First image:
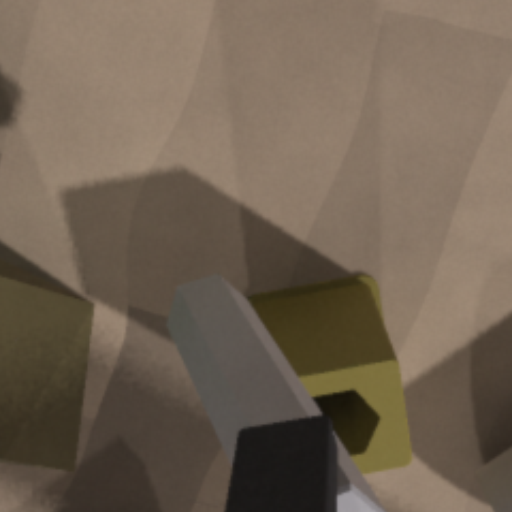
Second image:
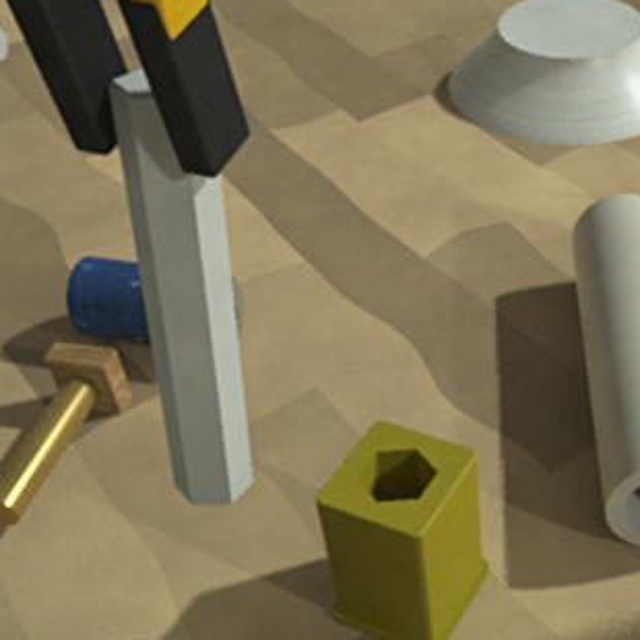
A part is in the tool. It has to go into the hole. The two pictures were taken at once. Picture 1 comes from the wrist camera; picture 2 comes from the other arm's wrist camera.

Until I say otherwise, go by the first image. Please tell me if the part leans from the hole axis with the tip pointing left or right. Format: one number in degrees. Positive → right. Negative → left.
-11

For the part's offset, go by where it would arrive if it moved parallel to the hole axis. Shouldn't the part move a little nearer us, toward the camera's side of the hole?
No

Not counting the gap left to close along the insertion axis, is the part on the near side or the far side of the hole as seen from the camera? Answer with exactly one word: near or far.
near

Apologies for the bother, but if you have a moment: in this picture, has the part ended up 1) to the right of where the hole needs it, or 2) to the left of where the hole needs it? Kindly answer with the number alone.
2

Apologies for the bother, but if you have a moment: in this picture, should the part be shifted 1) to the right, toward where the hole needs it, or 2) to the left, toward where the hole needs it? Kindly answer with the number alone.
1
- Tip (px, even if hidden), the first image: (206, 310)
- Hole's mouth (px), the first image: (338, 425)
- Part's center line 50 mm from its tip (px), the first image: (264, 416)
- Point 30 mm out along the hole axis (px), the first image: (356, 498)
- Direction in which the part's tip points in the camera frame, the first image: [-0.29, -0.35, 0.89]
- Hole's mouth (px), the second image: (397, 475)
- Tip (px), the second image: (214, 486)
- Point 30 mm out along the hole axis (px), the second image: (384, 378)
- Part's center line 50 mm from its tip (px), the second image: (187, 287)
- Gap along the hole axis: 3 mm
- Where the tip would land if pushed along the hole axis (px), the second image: (217, 496)
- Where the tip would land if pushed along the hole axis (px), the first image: (205, 304)
